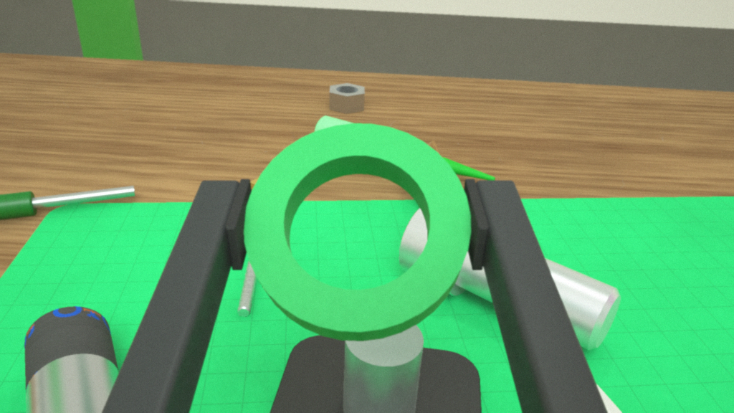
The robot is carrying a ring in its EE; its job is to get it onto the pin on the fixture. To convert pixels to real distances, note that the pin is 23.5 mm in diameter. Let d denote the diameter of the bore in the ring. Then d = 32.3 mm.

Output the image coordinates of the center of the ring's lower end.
(358, 234)

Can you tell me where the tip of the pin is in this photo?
(384, 337)

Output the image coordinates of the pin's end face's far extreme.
(385, 312)

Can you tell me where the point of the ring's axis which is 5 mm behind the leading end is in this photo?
(357, 226)

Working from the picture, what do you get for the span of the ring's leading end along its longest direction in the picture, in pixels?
213

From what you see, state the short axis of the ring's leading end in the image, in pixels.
196

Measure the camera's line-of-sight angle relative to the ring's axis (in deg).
22

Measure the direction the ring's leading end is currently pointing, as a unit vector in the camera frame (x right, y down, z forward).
[0.03, 0.42, 0.91]

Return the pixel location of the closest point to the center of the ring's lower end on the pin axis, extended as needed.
(394, 202)

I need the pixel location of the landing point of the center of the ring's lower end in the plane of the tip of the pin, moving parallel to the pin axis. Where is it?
(352, 377)

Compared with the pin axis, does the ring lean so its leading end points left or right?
Right

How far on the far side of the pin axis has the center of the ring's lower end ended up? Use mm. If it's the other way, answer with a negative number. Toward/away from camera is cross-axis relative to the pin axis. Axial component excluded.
-17

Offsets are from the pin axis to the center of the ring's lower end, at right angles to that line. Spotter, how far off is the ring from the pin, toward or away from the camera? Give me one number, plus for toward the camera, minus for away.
+17 mm

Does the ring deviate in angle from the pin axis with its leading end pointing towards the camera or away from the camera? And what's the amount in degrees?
35° away

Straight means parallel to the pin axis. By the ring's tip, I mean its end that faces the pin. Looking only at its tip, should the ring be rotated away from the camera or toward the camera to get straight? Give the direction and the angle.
Toward the camera, 35°

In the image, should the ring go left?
No

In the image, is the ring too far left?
Yes
